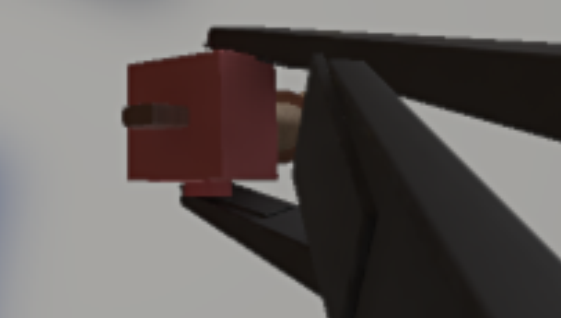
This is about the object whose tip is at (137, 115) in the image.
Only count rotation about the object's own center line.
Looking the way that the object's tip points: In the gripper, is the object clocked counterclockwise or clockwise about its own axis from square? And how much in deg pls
clockwise, 19°
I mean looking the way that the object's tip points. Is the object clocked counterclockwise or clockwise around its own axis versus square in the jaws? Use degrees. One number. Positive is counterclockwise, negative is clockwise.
-19
